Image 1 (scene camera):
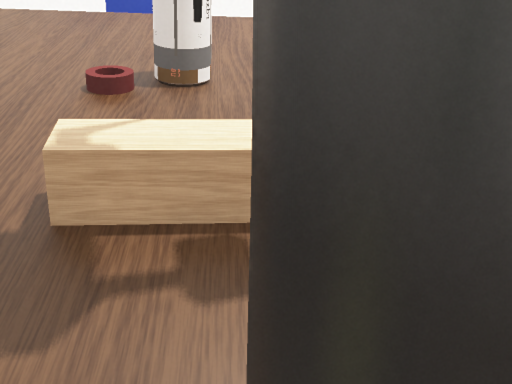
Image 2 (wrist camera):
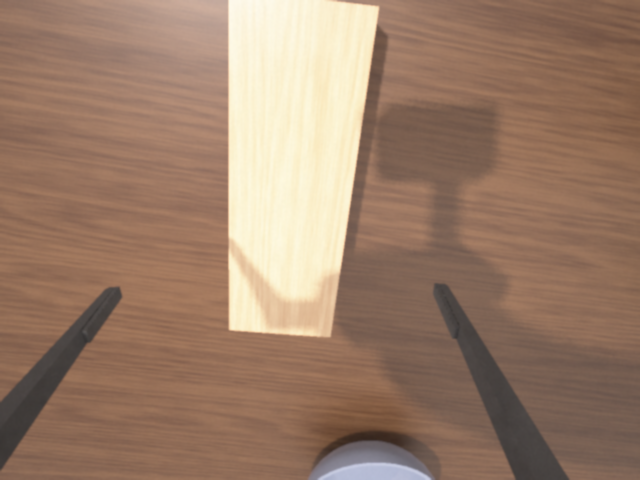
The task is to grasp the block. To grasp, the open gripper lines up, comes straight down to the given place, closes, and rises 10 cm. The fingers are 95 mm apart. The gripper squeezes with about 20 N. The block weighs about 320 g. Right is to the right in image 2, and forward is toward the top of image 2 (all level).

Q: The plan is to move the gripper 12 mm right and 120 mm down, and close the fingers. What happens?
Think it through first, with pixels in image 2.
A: Open fingertips: [231, 168] and [400, 167]
Their height above the table: 17 mm
Way in: clear.
The fingers overlap it by 36 mm from their tips.
Width at the pads: 59 mm
Once gripped, the pads press on it about 5° from head-on.
Weight: about 320 g
Center of mass: [292, 180], 5 mm horizontally from the middle of where it's gripped
The pads can hold that.
Answer: It's held firmly, and lifts cleanly.

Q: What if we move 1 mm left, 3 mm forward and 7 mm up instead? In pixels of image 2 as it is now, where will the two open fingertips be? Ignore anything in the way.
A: [108, 297] and [438, 294]
